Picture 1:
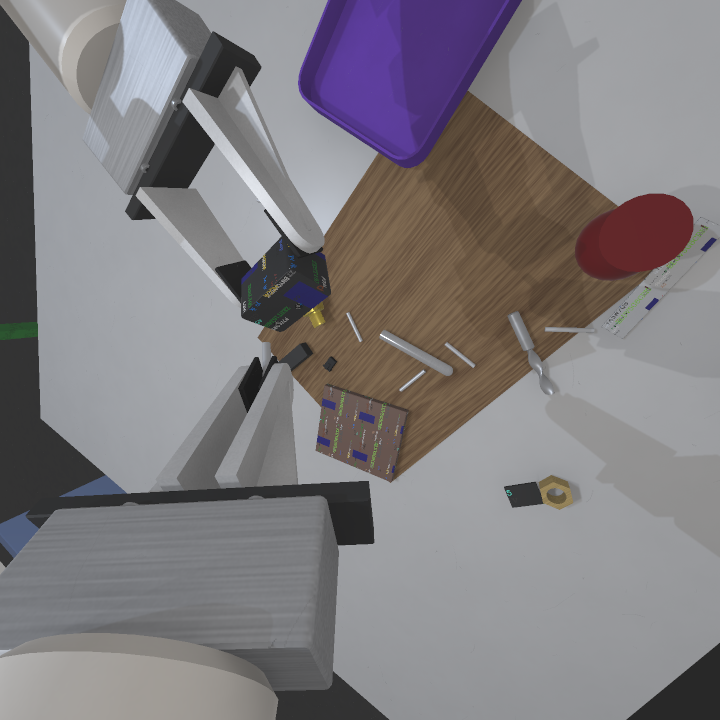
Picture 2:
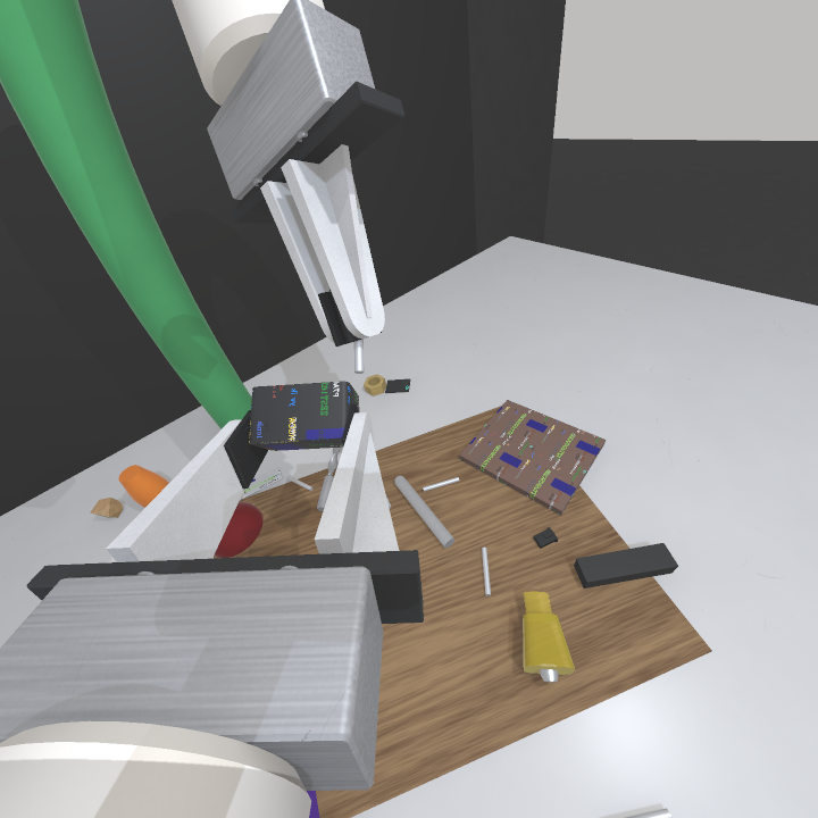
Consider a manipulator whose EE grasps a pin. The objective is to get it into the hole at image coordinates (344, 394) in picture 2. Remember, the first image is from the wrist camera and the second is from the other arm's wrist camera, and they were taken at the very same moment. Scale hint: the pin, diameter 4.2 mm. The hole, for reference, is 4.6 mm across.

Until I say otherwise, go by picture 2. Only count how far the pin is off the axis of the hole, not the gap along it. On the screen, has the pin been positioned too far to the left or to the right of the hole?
It has been positioned too far to the right.
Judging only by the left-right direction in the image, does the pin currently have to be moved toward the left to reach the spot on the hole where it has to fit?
Yes
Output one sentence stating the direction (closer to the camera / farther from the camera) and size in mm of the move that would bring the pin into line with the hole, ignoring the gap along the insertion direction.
Move it 3.9 mm farther from the camera.
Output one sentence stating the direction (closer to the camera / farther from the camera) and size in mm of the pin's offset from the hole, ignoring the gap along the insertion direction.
The pin is 3.9 mm closer to the camera.
